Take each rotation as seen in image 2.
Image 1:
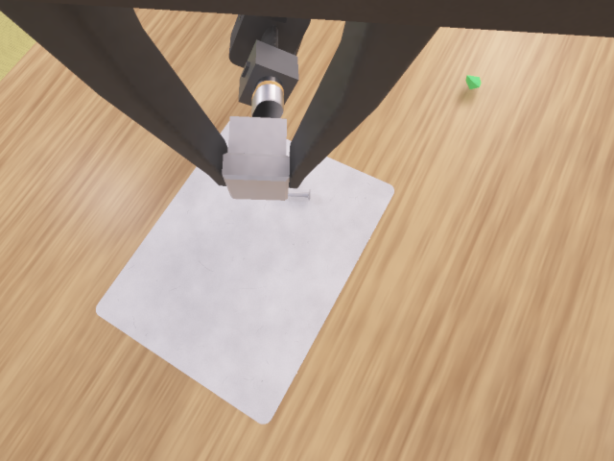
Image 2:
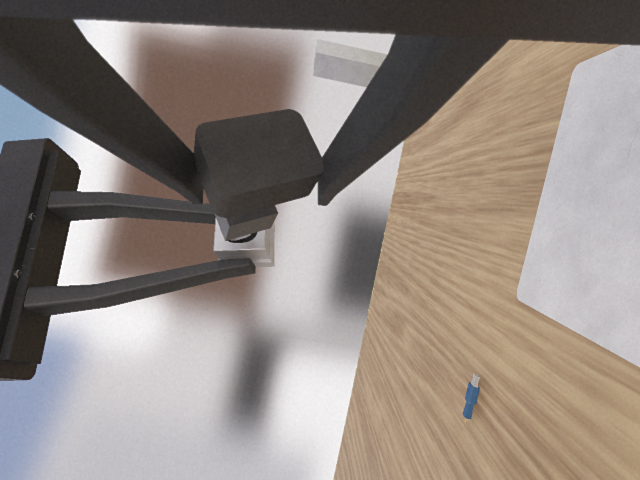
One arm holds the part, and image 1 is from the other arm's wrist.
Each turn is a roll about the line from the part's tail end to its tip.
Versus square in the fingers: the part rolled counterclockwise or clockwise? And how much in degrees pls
Counterclockwise, 23°
